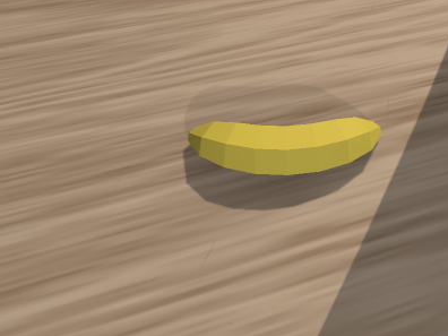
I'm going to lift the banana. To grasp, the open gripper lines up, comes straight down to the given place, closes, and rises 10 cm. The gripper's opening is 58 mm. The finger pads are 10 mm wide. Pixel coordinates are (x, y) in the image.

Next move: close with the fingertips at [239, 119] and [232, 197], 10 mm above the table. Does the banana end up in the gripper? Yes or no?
Yes
